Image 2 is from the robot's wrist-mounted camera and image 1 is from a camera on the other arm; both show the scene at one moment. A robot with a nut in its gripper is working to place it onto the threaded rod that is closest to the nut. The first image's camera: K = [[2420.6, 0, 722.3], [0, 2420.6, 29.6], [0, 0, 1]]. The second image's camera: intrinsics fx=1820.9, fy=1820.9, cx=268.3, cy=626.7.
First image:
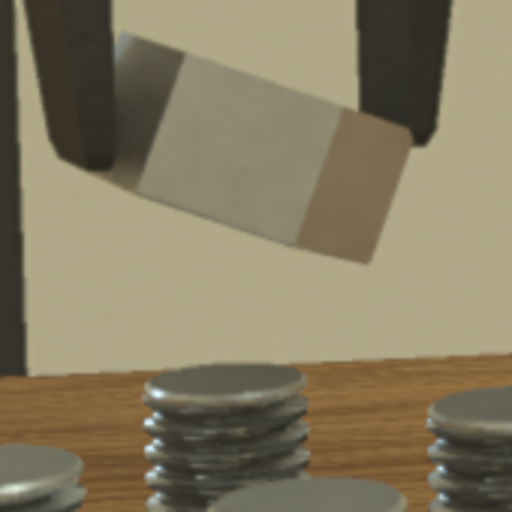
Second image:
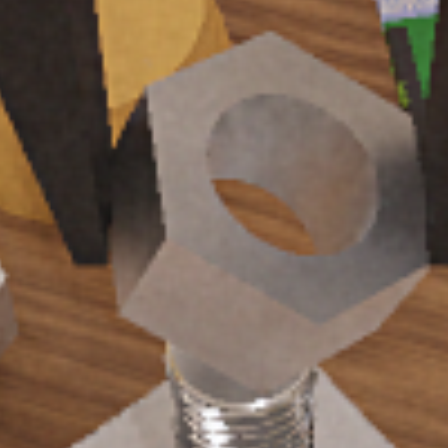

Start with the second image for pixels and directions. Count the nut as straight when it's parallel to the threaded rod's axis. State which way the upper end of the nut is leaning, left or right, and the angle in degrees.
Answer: Right, 22 degrees

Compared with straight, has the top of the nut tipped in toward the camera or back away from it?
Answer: It has tipped 2 degrees in toward the camera.

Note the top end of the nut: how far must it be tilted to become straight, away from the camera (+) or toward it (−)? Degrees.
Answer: 2°
